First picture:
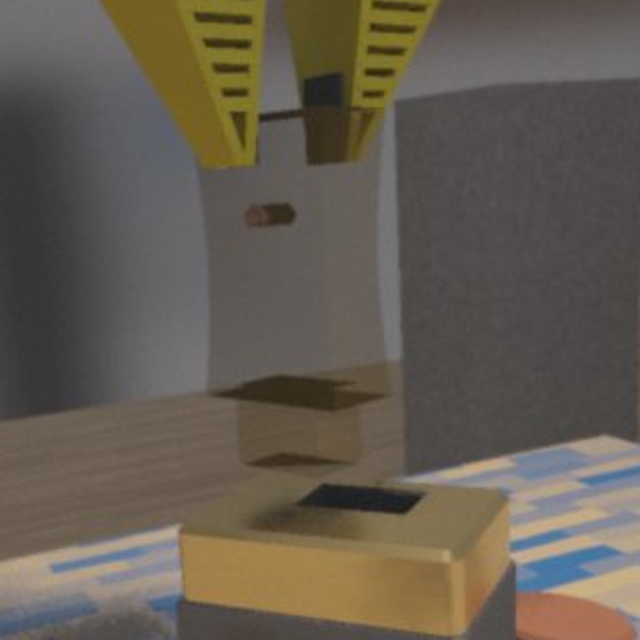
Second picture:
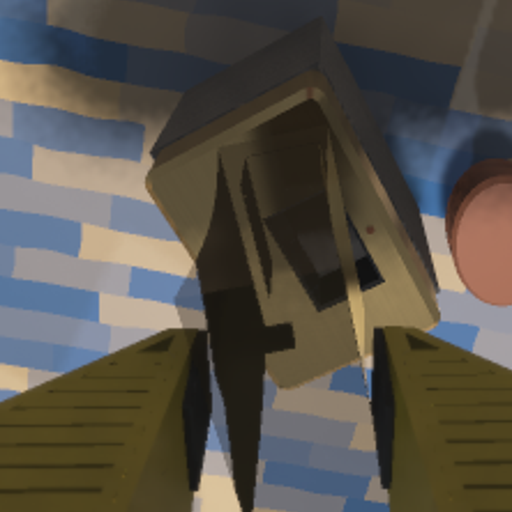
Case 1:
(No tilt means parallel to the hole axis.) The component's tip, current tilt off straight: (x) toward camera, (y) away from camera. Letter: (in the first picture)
x
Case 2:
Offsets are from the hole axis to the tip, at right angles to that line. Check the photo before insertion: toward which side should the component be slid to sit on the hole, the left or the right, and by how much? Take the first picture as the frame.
The right, 15 mm
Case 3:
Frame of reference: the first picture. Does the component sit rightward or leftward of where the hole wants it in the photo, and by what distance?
Leftward, 15 mm
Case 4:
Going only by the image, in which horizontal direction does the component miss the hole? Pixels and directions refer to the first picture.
Leftward
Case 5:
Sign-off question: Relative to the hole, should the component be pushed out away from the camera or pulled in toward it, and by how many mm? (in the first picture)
In toward the camera, 8 mm
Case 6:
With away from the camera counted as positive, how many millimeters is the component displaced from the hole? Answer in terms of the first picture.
8 mm
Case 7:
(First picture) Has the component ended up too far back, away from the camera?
Yes
